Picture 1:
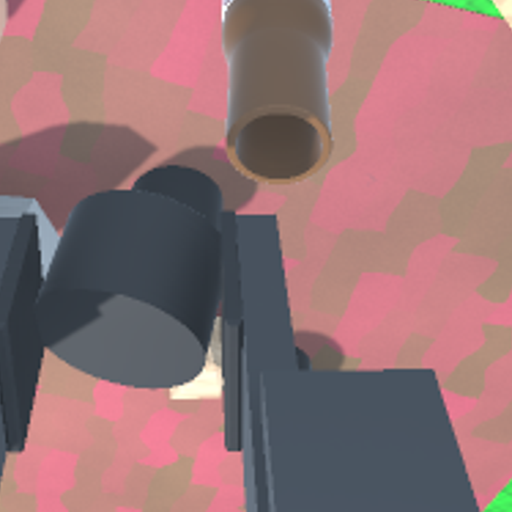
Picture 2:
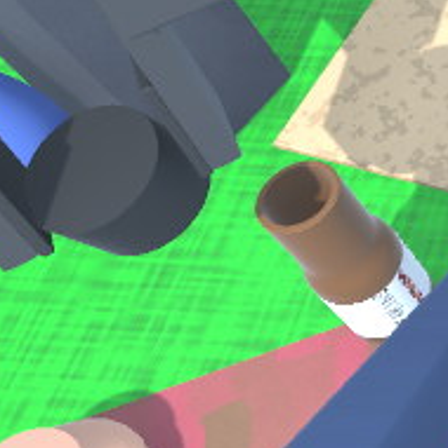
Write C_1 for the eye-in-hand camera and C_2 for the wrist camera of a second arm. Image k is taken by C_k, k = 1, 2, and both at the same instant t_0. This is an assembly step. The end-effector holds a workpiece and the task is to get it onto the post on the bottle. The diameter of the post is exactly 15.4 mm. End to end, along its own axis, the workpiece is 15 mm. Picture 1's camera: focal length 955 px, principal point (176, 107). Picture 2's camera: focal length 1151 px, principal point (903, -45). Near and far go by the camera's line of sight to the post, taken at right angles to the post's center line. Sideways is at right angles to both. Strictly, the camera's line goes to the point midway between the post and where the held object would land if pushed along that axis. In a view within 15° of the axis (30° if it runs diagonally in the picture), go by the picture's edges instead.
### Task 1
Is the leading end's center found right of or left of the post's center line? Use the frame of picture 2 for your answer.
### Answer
left

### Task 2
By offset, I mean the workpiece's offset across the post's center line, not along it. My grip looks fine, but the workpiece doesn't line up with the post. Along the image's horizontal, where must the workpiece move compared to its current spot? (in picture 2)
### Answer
To the right of it.

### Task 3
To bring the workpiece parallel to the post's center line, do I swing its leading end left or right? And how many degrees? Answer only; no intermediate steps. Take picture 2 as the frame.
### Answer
11° left

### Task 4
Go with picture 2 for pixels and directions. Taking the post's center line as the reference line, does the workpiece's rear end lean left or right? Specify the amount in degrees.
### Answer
11° left
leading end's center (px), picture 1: (148, 241)
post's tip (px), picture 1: (278, 147)
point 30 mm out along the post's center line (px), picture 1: (281, 313)
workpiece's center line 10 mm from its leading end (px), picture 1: (127, 307)
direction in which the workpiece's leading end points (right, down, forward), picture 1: [0.23, -0.71, 0.67]
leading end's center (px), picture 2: (149, 193)
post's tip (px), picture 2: (297, 195)
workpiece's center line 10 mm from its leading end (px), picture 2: (110, 176)
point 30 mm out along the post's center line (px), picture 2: (224, 113)
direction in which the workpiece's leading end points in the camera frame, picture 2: [0.06, 0.46, 0.88]
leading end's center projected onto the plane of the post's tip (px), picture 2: (204, 243)
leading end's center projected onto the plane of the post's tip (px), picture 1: (160, 140)

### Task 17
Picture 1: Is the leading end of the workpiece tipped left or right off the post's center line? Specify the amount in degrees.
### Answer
9° right

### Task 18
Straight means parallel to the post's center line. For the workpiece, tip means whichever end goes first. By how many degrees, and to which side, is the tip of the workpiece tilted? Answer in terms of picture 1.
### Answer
9° to the right
